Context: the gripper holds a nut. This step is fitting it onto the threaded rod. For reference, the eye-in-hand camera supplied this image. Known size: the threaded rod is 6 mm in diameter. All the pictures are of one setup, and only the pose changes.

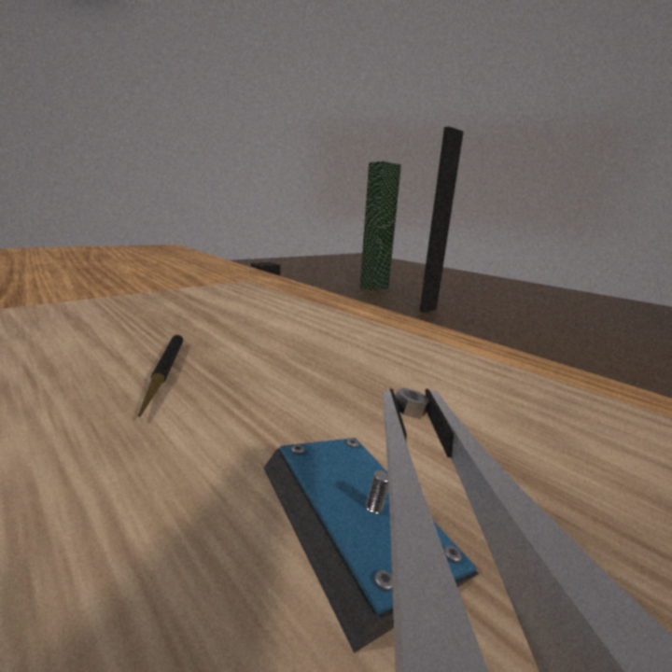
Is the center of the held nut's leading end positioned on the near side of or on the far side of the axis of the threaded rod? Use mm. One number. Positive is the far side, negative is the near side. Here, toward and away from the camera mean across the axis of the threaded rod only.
-1
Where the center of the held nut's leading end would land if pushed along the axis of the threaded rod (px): (388, 479)

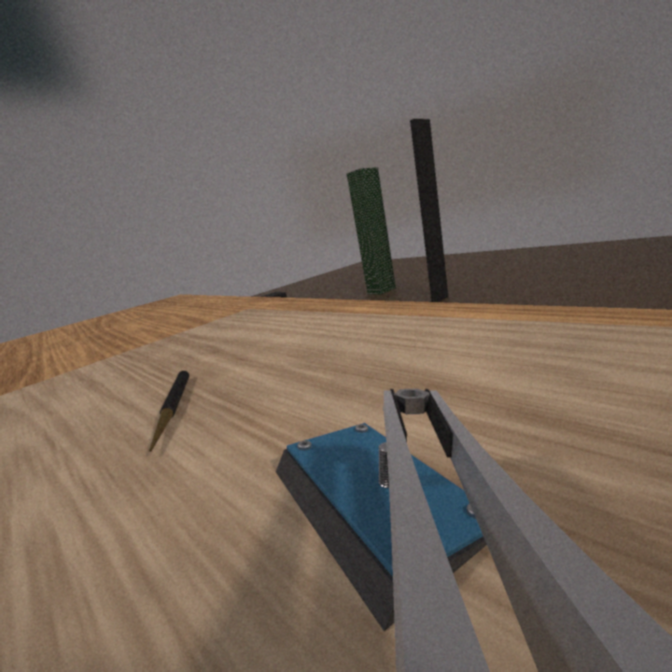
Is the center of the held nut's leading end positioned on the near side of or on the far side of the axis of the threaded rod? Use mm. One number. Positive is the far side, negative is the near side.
2
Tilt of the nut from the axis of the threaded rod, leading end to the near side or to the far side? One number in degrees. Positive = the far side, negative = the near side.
-3
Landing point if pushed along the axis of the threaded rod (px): (411, 445)

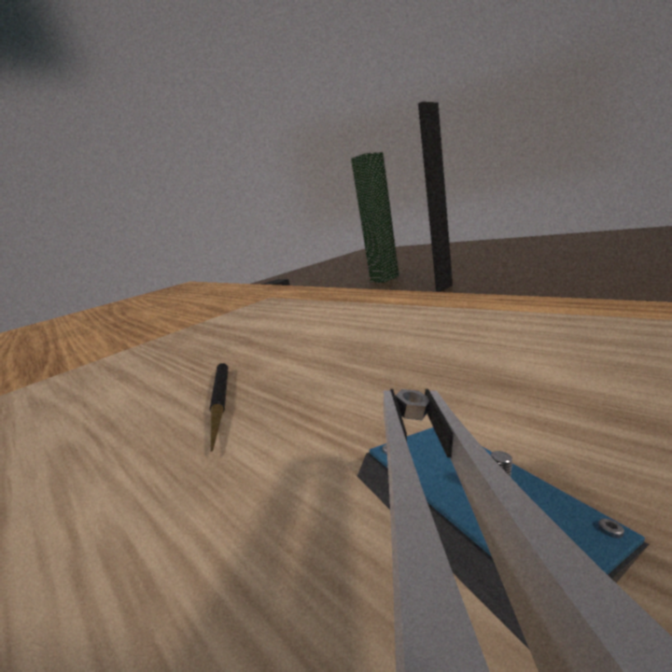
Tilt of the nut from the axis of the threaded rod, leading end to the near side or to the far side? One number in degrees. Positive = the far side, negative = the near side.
3
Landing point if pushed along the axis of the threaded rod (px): (409, 441)

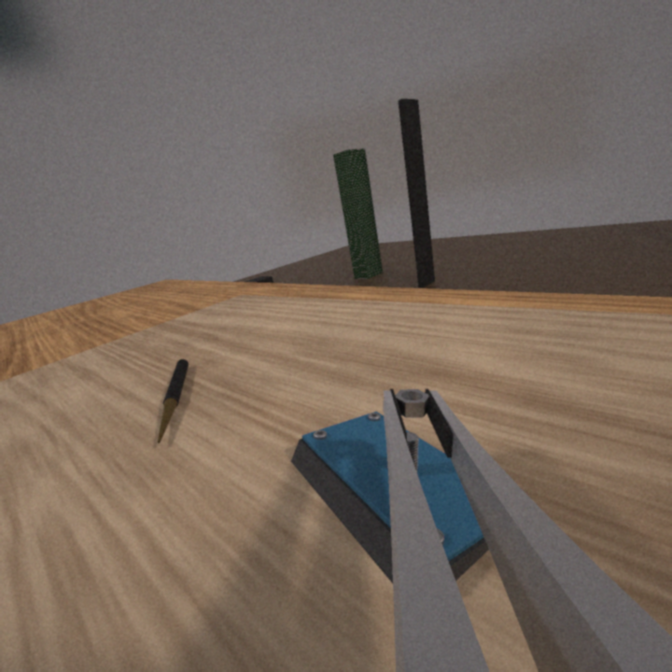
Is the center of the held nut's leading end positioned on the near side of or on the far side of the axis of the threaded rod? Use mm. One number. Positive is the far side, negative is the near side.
-1
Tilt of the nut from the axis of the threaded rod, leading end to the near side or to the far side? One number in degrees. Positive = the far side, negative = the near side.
1
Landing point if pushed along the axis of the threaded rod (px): (410, 438)

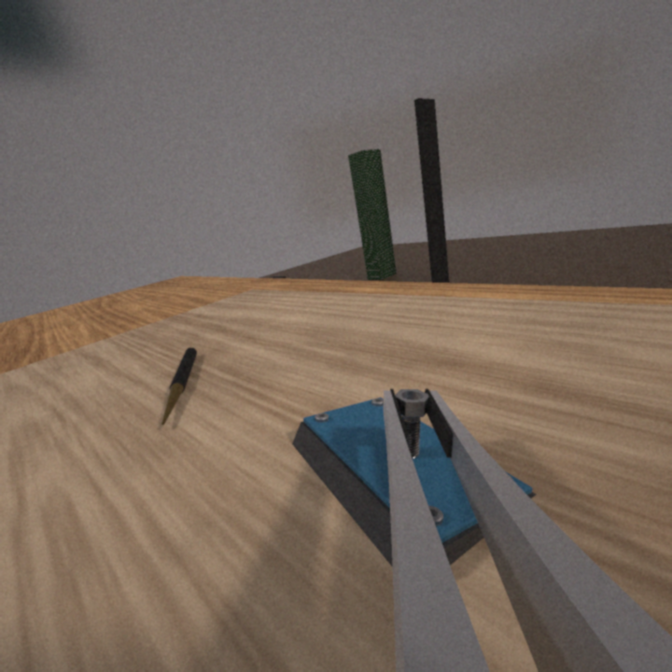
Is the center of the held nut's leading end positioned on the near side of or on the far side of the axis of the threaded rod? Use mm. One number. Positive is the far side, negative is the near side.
0
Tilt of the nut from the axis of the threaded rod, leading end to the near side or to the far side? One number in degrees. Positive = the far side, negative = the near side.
0
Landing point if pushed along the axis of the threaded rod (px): (411, 416)

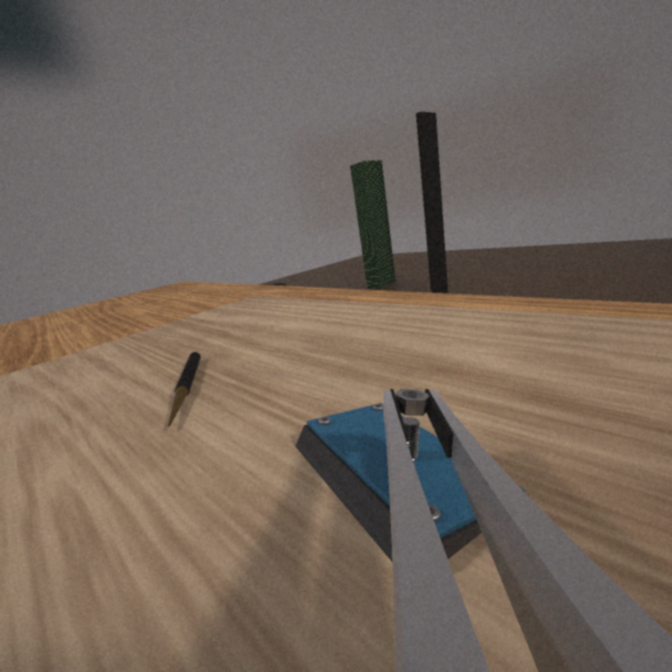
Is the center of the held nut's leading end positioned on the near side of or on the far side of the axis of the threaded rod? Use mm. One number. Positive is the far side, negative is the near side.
-5
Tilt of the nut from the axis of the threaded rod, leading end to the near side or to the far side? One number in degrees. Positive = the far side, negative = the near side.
-2
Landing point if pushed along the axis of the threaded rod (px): (410, 428)

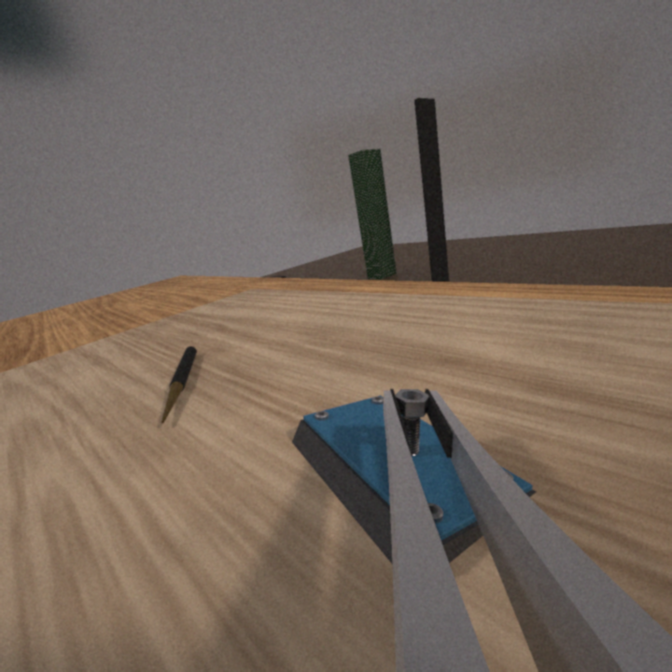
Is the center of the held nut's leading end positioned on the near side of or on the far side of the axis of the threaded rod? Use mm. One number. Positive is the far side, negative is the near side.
0
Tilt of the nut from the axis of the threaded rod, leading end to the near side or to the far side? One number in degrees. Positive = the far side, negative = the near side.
0
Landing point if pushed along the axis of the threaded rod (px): (411, 414)

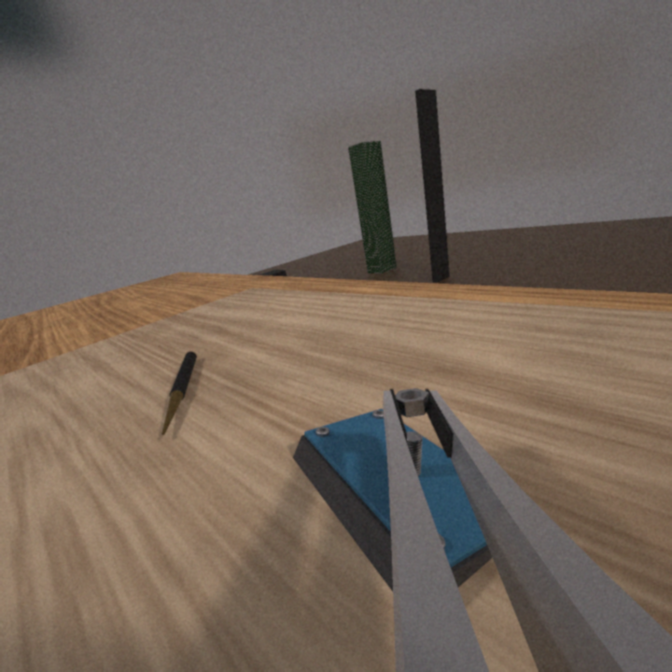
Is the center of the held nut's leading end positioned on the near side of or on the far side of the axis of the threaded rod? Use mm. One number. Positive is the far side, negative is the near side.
2
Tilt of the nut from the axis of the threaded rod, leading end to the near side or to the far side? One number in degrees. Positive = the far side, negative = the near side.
-1
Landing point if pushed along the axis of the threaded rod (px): (411, 432)
